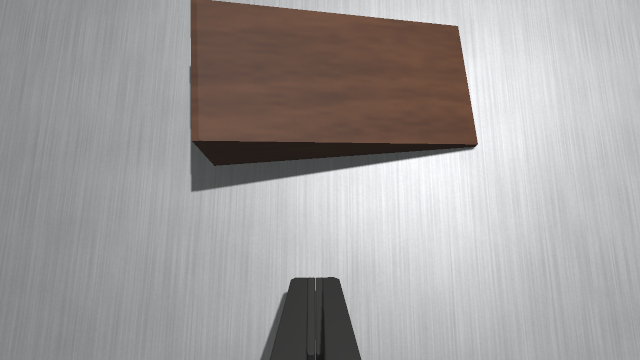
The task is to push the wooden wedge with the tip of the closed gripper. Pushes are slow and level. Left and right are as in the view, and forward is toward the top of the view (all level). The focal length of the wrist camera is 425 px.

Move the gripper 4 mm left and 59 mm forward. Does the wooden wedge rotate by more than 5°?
No
